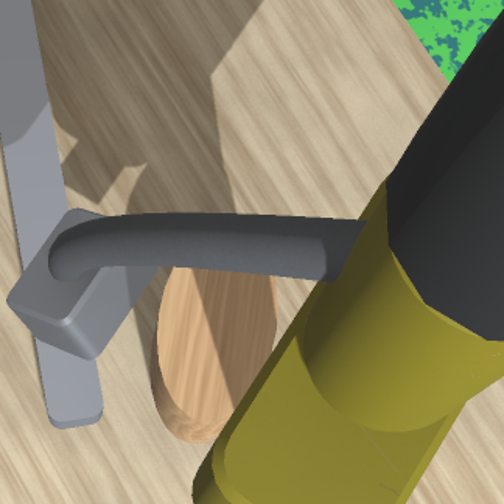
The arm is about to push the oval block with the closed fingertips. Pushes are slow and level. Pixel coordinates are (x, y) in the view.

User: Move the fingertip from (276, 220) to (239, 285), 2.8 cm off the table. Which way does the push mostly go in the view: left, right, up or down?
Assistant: down

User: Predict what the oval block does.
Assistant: It slides along with almost no turn.
